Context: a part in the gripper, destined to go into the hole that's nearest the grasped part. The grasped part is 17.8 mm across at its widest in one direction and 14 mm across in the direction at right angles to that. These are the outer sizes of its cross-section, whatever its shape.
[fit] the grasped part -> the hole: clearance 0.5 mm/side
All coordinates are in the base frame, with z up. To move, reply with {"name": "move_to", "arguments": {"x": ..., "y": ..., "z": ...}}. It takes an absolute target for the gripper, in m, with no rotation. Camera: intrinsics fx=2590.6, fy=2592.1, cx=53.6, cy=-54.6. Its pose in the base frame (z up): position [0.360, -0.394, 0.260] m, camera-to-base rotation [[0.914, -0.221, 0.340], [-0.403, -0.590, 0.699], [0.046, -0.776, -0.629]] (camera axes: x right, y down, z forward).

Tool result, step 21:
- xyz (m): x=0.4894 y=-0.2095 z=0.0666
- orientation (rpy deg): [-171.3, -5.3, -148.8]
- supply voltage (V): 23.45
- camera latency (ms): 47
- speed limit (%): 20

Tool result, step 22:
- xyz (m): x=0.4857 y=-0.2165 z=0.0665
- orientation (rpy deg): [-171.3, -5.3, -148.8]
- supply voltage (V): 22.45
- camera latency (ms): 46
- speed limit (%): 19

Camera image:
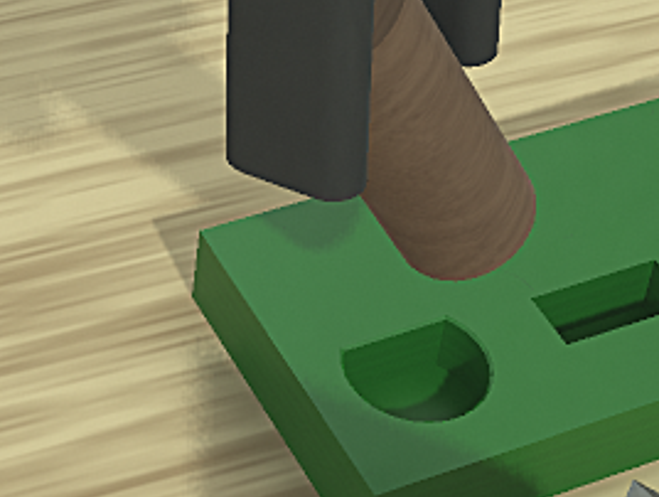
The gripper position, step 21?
x=0.4894 y=-0.2095 z=0.0666
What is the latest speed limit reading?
19%
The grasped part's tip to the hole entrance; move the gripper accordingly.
{"name": "move_to", "arguments": {"x": 0.4859, "y": -0.2128, "z": 0.0365}}
